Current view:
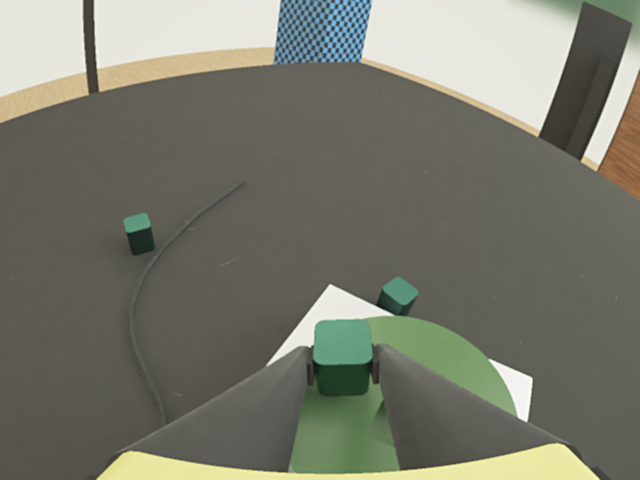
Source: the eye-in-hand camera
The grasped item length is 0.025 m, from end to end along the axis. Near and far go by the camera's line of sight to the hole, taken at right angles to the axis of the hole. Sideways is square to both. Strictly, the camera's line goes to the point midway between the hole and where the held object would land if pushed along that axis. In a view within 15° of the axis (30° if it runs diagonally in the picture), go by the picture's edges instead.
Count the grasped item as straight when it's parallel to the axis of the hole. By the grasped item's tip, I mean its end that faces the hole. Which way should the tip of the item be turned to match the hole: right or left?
Left
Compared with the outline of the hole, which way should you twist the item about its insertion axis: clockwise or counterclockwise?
Twist it clockwise.
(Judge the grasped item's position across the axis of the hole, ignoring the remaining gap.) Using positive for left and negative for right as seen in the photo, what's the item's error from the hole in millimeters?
+32.5 mm
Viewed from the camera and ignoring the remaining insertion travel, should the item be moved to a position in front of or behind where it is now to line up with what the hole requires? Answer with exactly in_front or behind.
in_front
